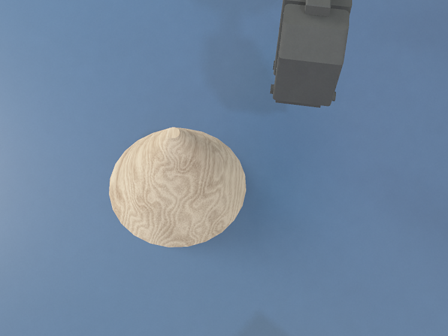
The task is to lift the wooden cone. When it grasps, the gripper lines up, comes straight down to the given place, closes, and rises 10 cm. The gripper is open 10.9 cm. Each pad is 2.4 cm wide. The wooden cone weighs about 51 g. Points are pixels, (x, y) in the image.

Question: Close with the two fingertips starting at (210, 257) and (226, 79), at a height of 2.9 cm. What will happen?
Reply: It slips out of the fingers as they lift.
